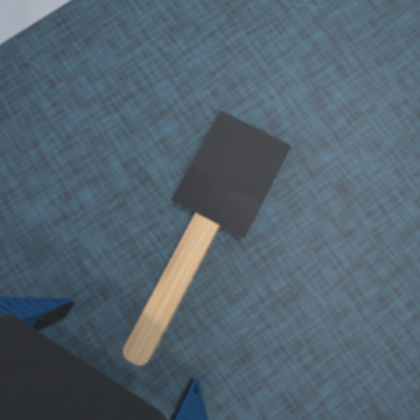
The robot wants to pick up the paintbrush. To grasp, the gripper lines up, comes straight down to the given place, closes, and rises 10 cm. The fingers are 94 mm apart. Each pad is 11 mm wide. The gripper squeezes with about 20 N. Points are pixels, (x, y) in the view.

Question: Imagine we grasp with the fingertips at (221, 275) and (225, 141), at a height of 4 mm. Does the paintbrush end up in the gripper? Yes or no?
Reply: No
